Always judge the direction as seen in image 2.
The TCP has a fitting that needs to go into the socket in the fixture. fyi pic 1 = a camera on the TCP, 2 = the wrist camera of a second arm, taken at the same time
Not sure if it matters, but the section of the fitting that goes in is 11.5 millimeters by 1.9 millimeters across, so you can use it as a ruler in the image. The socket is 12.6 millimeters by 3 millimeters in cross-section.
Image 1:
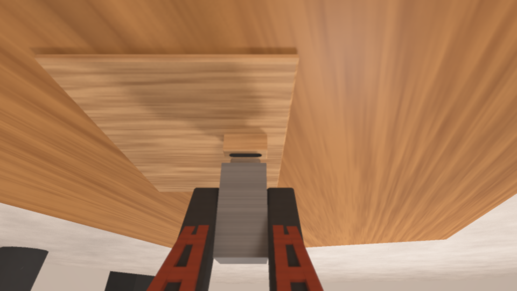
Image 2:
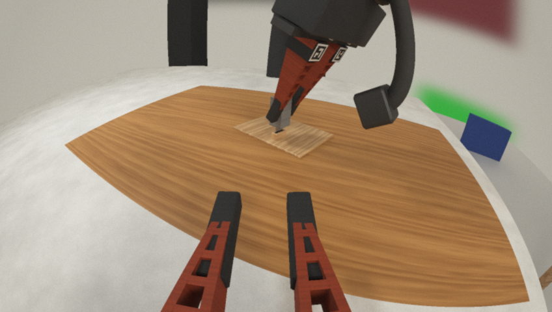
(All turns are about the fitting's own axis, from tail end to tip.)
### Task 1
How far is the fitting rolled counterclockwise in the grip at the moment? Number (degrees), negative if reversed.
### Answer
0
